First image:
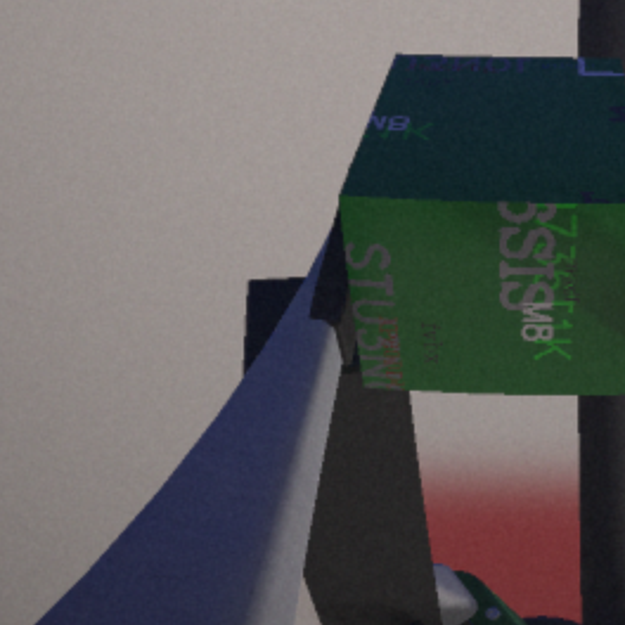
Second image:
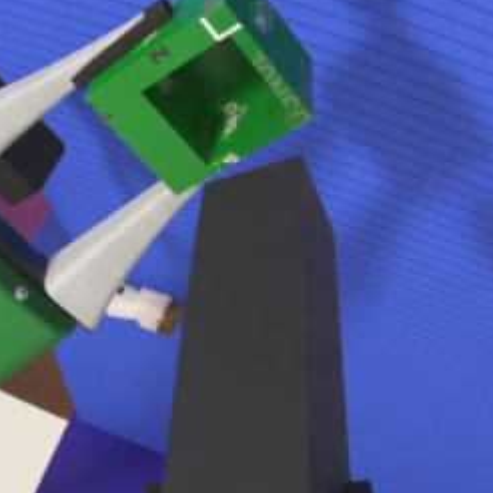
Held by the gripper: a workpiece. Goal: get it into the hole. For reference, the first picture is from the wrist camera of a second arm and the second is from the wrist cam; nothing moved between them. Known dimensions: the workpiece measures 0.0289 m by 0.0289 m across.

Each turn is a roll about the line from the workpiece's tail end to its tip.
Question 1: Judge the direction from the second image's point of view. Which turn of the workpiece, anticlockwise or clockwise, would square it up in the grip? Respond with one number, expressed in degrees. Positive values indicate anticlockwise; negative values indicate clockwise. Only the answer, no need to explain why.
-20
